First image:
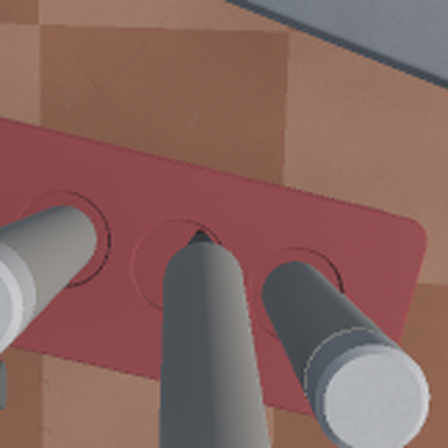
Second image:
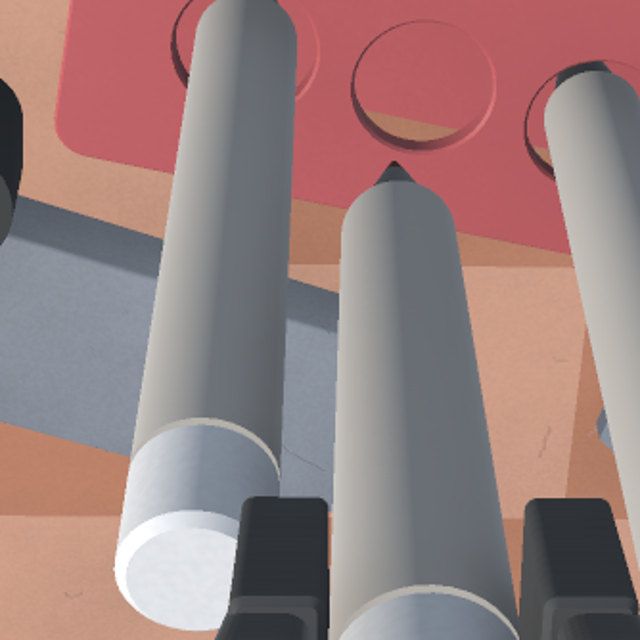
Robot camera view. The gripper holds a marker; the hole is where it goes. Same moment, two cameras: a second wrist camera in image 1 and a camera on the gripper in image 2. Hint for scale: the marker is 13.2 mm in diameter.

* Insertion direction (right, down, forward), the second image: [-0.03, -0.61, 0.79]
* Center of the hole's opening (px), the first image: [179, 268]
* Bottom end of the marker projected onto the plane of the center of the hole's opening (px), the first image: [199, 230]
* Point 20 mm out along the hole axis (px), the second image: [430, 161]
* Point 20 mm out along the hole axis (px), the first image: [178, 278]
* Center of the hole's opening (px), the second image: [423, 89]
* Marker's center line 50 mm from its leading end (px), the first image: [206, 323]
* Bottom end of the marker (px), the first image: [200, 232]

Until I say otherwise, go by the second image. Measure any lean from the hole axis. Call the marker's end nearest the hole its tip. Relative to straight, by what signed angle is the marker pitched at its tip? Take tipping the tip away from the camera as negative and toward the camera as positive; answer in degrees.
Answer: -12°
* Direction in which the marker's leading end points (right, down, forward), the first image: [-0.02, -0.43, 0.90]
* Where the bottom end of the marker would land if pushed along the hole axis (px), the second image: [392, 141]

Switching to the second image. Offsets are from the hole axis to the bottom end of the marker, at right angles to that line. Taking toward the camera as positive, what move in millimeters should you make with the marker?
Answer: 7.1 mm

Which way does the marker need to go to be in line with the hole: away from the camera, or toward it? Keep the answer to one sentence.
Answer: It needs to go toward the camera.
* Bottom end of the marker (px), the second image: [394, 165]

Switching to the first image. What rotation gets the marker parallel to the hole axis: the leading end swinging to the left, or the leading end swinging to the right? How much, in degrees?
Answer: Right, 1°
